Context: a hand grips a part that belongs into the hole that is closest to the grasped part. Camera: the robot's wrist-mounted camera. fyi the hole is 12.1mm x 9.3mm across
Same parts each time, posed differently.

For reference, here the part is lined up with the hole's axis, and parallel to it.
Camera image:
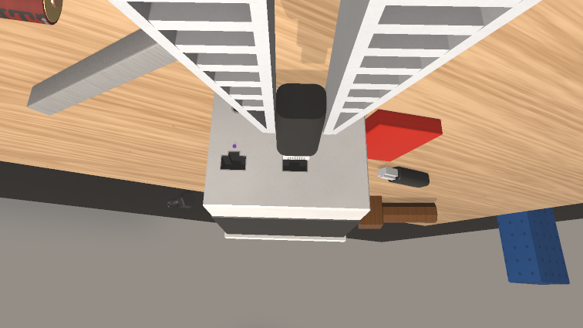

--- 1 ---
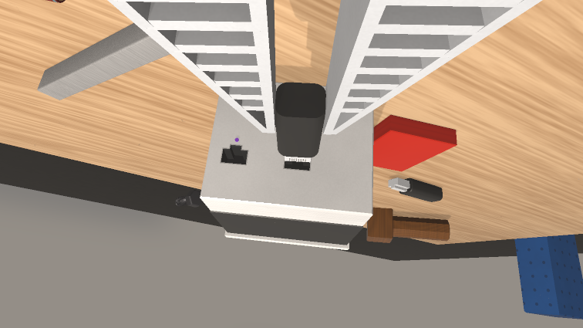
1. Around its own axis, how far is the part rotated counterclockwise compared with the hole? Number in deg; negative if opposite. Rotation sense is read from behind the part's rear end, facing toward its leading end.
+2.0
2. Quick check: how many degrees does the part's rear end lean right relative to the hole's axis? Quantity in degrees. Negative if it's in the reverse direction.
0.0
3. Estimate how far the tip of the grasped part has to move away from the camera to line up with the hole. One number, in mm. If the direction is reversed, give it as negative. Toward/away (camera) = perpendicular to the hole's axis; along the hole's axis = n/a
+0.2
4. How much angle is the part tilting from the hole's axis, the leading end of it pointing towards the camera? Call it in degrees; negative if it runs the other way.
0.0
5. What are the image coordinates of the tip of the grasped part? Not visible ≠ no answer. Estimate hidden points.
(297, 154)
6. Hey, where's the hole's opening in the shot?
(297, 162)
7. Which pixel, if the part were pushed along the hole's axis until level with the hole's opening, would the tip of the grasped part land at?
(297, 162)

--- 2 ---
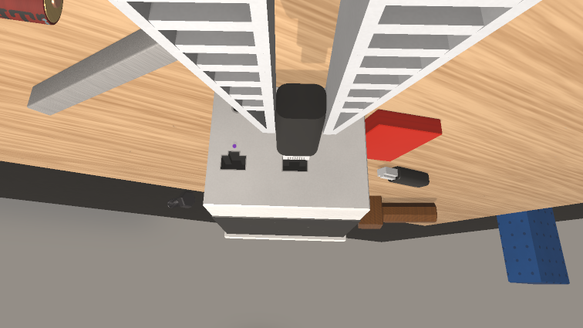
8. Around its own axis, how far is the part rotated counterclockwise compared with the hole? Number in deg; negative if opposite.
0.0
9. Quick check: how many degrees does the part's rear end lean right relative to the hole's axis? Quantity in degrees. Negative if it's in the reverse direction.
+0.1
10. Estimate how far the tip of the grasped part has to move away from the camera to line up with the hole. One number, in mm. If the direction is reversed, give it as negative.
+0.2
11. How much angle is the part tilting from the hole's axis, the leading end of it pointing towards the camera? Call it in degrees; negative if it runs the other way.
0.0
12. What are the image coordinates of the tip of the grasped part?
(296, 152)
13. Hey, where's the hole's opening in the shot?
(294, 164)
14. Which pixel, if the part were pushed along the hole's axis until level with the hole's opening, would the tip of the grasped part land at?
(294, 164)

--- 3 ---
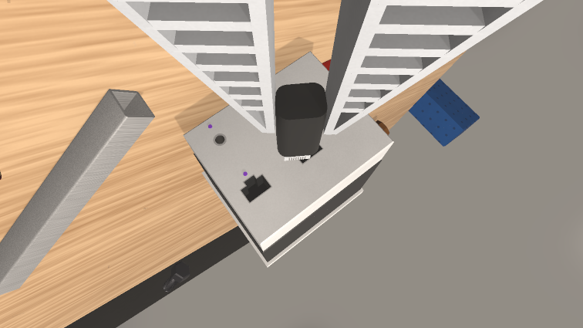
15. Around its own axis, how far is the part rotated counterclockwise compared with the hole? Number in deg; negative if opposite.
-31.9
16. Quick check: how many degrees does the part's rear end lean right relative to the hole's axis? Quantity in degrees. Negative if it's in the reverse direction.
0.0
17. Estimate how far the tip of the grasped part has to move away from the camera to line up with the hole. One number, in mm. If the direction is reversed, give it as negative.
+5.0
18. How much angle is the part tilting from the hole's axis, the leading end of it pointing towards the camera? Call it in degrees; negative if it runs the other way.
0.0
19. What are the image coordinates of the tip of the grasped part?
(296, 152)
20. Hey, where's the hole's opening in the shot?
(308, 150)
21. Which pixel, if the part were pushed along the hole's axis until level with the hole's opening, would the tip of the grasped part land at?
(295, 158)

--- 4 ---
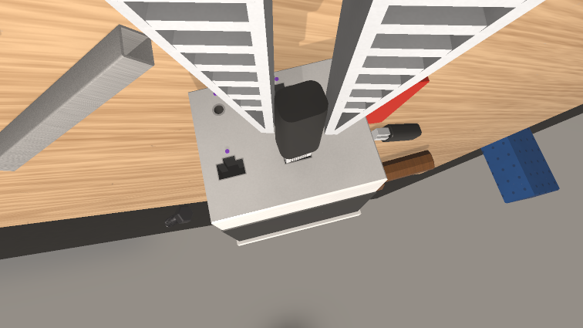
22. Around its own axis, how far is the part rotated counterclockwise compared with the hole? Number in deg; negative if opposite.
+5.0
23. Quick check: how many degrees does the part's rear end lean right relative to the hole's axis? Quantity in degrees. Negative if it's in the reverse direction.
+1.7
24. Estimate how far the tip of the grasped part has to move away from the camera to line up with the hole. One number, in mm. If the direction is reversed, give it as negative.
+0.1
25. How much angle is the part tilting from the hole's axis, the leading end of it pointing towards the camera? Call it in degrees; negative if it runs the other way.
+2.6
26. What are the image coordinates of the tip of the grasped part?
(296, 152)
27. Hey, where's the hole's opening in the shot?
(296, 153)
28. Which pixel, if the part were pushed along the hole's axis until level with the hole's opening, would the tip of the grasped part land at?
(296, 153)

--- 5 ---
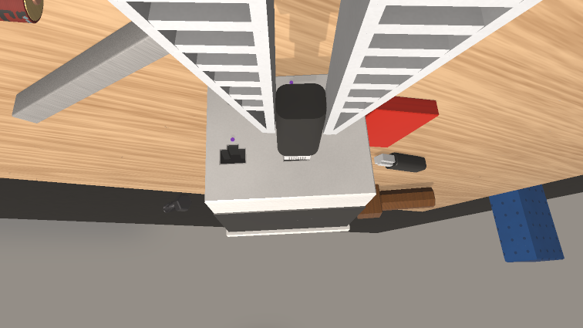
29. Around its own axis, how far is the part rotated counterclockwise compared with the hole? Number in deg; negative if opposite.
-1.4
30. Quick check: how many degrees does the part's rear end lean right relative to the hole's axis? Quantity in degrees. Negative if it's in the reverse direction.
-0.4
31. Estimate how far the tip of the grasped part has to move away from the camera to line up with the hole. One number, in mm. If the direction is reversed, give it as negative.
+3.3
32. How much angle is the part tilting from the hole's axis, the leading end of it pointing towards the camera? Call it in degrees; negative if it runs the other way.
0.0
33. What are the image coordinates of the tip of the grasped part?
(296, 152)
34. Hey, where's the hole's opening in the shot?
(296, 153)
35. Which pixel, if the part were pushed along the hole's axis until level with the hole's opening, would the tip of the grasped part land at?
(296, 159)

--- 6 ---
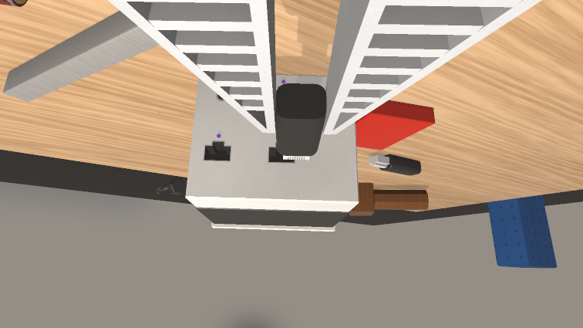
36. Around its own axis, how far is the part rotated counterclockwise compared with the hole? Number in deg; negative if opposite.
+0.1
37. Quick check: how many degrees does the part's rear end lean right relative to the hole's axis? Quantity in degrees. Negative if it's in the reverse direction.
-1.1
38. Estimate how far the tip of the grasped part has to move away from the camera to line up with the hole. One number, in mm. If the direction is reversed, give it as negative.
+0.8
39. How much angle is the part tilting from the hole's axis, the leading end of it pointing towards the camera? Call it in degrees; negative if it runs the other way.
+2.1
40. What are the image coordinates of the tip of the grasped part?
(296, 152)
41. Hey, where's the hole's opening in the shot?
(281, 155)
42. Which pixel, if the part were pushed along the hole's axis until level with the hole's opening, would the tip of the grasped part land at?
(295, 158)

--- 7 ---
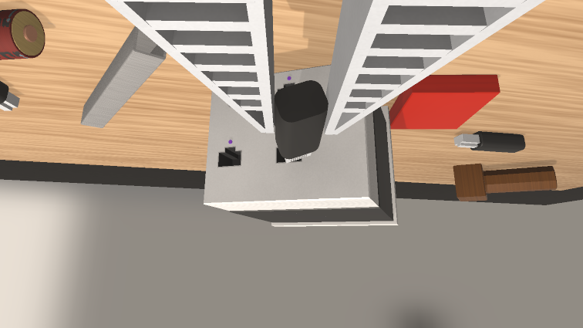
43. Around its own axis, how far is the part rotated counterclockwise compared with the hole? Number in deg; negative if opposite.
+20.2
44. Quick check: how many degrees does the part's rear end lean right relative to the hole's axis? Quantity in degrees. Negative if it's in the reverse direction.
+19.8
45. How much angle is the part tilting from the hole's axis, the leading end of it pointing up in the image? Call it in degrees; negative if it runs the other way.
-3.8
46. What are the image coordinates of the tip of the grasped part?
(296, 152)
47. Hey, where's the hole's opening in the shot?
(288, 154)
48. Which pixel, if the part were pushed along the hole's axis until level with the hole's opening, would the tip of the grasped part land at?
(297, 154)
